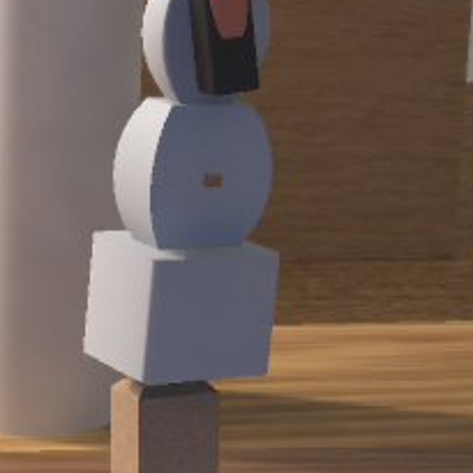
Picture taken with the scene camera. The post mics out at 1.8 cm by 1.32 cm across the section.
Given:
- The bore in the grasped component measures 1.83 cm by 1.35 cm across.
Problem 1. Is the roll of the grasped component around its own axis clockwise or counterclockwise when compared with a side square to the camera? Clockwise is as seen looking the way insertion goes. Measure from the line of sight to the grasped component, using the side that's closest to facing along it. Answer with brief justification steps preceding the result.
Across its leading end, its midline runs from (111,368) to (235,358)
Square to the camera, that would run from (101,356) to (248,370)
So it's rolled about 34° counterclockwise
=> counterclockwise
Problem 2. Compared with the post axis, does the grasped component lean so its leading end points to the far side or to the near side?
far side
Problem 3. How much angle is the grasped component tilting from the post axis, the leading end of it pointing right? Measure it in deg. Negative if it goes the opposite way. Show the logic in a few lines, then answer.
Leading end at (174,363)
50 mm back along its center line: (198,118)
If it were straight, that would be at (175,115)
The difference has a component of 22.8 px right
At about 5.06 px/mm, that's 22.8 / 5.06 = 4.5 mm
Its back end leans asin(4.5 / 50) = 5° that way, so its leading end points left
=> -5
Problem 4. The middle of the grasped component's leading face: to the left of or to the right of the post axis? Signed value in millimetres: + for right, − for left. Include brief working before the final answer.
Leading end at (174,363), post at (164,379)
Gap along the axis ≈ 3.9 mm
Pushed straight on, it lands at (174,382)
Its miss has a component of 10.3 px right
Scale that way ≈ 4.95 px/mm
Offset = 10.3 / 4.95 = 2.1 mm
=> 2.1
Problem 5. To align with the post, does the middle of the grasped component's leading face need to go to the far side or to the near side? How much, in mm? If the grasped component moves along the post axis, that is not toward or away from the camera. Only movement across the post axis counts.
far side, 2.7 mm
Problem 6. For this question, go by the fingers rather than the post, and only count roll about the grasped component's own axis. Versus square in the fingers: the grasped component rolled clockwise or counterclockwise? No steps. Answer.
counterclockwise
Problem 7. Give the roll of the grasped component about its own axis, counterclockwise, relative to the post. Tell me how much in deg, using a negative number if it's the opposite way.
7
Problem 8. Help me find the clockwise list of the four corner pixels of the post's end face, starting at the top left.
(123,378), (185,371), (205,380), (142,387)
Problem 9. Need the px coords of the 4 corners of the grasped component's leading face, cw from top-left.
(80,351), (202,342), (271,375), (145,386)
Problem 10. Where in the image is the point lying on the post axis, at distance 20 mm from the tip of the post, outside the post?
(164,282)
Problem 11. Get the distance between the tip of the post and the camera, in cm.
41.1 cm
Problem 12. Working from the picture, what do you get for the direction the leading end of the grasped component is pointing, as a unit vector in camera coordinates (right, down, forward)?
[-0.09, 0.98, 0.17]
